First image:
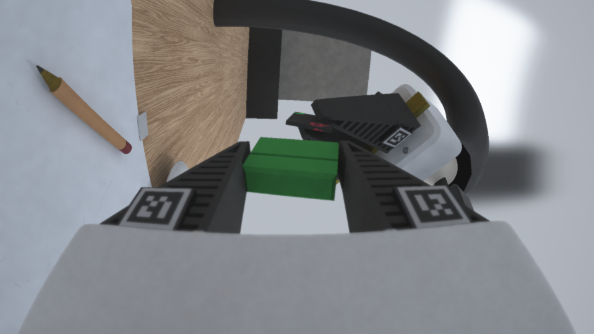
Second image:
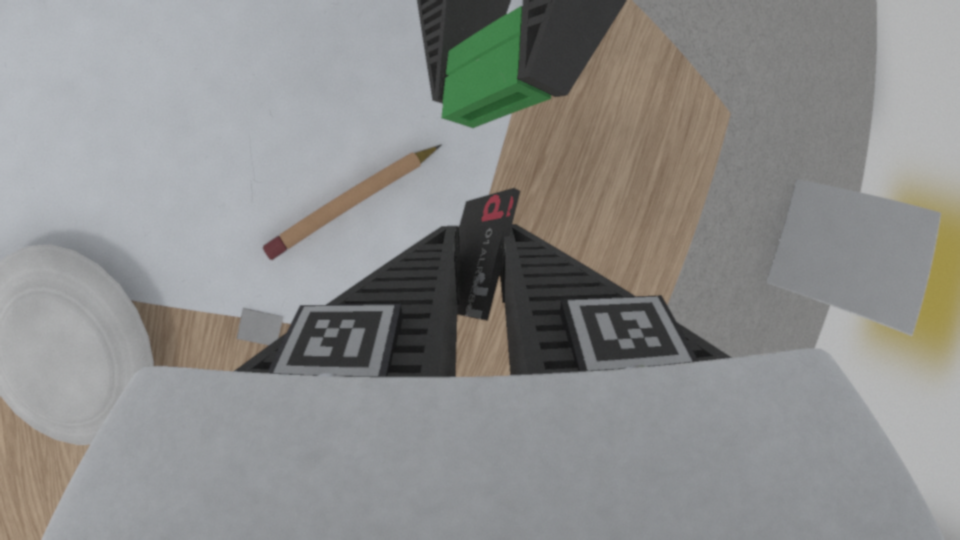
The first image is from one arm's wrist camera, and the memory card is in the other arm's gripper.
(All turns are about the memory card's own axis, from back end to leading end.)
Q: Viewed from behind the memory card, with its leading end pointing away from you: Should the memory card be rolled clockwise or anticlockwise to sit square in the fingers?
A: anticlockwise

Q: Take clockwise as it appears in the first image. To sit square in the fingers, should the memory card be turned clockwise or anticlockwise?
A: clockwise

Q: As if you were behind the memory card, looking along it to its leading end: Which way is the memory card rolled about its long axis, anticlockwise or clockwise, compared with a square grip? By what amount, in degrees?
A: clockwise, 31°

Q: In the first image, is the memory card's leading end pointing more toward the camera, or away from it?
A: toward
